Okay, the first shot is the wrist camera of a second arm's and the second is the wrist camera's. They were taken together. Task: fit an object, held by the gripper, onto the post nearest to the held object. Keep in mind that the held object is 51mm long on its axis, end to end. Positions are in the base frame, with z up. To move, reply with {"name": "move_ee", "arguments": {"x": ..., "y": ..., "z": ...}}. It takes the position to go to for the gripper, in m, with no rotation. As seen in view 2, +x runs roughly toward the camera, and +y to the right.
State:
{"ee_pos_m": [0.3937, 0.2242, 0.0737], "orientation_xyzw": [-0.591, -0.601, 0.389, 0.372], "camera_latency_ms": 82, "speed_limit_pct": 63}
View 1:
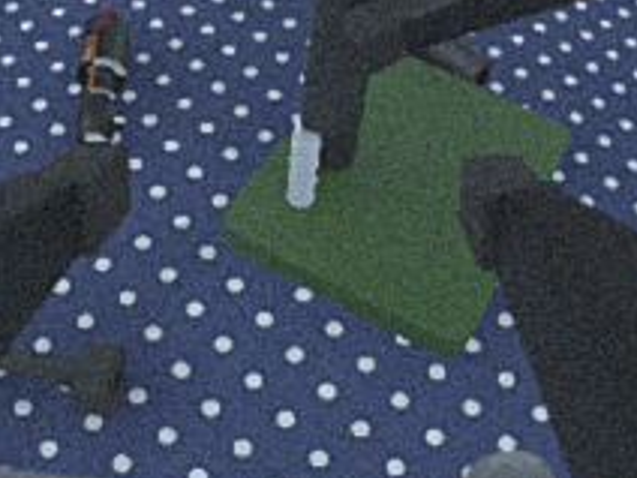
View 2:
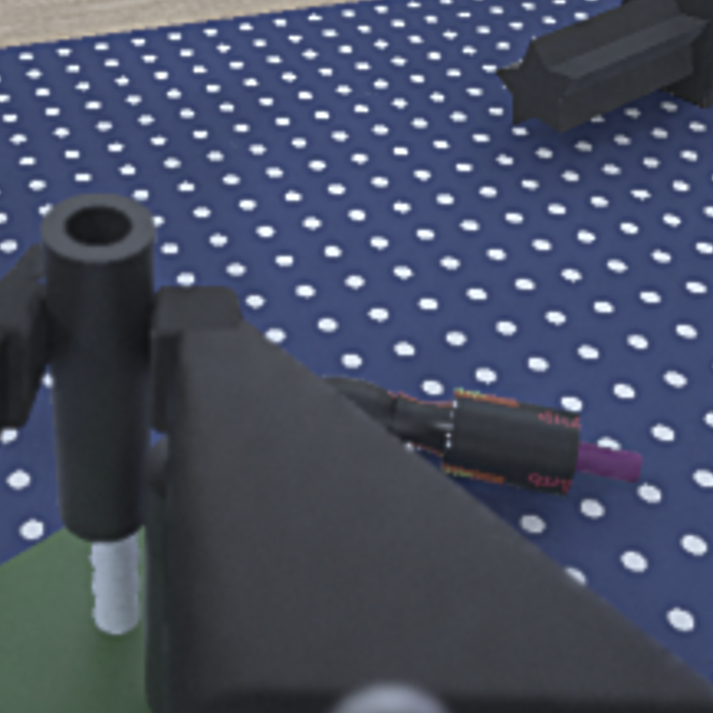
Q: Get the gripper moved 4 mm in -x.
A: {"name": "move_ee", "arguments": {"x": 0.3897, "y": 0.2242, "z": 0.0737}}
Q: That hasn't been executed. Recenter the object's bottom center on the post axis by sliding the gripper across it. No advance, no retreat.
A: {"name": "move_ee", "arguments": {"x": 0.3896, "y": 0.2251, "z": 0.0737}}
